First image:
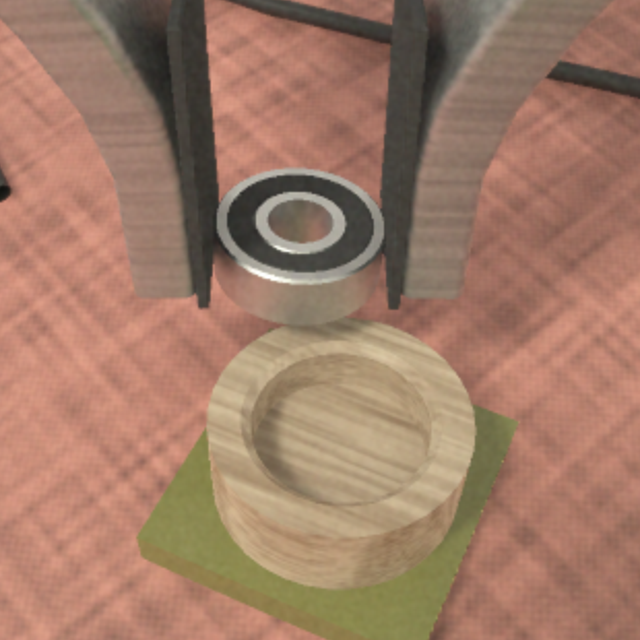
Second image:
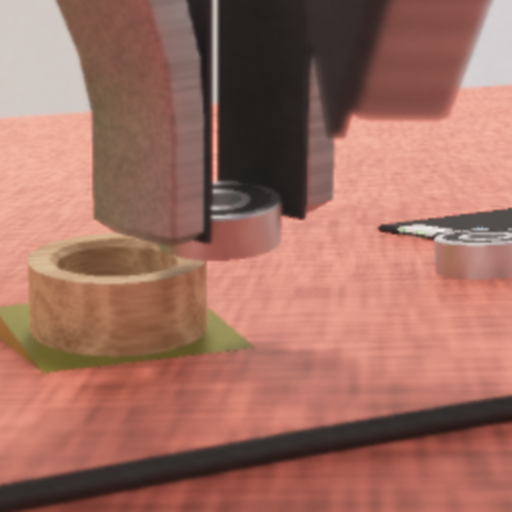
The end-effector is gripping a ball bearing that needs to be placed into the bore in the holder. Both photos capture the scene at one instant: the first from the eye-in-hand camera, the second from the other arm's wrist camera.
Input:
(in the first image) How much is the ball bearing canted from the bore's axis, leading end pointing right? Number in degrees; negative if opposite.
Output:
-3
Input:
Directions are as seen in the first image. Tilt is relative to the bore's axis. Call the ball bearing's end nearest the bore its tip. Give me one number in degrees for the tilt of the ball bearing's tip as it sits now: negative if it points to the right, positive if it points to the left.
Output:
+3°
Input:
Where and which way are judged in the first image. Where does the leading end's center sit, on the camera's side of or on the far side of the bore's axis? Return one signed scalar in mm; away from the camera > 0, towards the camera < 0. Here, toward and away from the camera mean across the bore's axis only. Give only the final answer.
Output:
+17.5
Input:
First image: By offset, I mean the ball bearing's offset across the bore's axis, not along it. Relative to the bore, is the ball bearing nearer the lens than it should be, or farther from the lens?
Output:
Farther
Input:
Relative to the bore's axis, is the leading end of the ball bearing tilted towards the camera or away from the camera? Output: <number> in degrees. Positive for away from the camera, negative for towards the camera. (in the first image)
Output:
-2
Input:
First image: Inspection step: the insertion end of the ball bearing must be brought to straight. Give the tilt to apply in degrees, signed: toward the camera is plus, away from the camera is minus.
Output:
-2°
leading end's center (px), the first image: [296, 263]
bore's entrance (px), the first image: [341, 418]
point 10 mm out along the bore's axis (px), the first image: [347, 359]
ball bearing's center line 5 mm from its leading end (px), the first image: [299, 230]
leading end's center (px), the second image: [218, 240]
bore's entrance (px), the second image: [116, 256]
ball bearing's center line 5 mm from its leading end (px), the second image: [217, 208]
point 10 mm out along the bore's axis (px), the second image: [115, 195]
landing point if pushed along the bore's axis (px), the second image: [218, 272]
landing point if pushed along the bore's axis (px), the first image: [296, 294]
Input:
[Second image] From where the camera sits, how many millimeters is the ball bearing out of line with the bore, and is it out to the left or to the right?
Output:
15.7 mm, to the right
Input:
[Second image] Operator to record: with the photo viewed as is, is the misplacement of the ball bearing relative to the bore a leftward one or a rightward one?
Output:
Rightward
